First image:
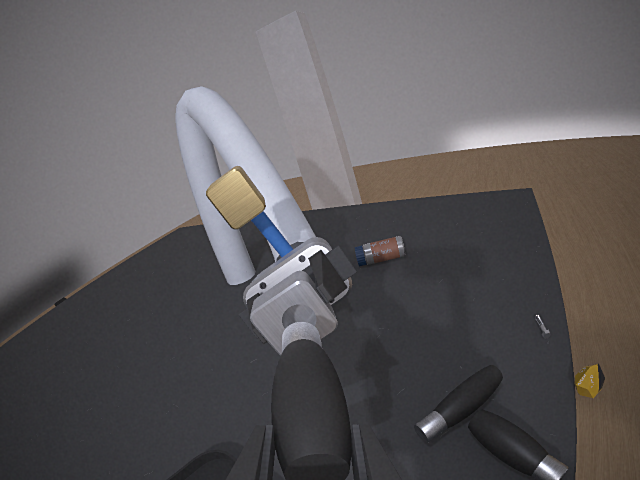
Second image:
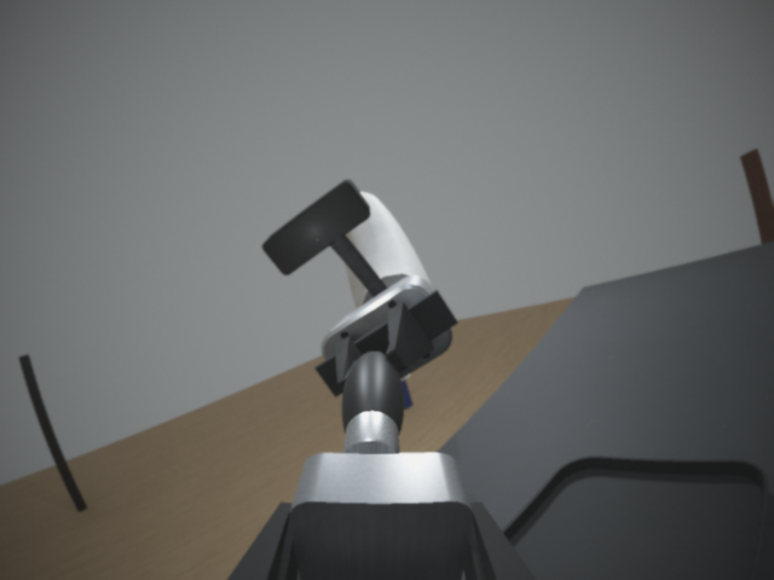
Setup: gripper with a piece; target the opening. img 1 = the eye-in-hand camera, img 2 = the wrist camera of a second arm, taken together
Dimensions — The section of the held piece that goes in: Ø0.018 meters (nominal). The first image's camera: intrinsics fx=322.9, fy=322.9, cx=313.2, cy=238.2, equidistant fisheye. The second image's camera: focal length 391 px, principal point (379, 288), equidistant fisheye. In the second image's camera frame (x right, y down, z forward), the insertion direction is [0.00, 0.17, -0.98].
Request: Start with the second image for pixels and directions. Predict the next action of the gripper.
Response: It's lined up and straight, so guide it straight in.
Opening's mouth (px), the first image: (299, 320)
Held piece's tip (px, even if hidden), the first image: (300, 337)
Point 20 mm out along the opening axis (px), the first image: (301, 338)
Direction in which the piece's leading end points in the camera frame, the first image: [-0.09, -0.19, 0.98]
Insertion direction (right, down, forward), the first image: [-0.09, -0.19, 0.98]
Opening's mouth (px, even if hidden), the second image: (369, 507)
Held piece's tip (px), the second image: (371, 463)
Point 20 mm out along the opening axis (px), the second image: (370, 464)
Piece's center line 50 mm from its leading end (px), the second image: (373, 394)
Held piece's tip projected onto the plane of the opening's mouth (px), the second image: (369, 506)
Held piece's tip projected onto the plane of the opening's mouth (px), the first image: (298, 320)
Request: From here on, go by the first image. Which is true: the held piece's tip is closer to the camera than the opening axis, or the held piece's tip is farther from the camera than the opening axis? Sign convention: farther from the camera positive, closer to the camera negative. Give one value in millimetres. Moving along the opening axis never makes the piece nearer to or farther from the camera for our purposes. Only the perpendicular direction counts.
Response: -0.1
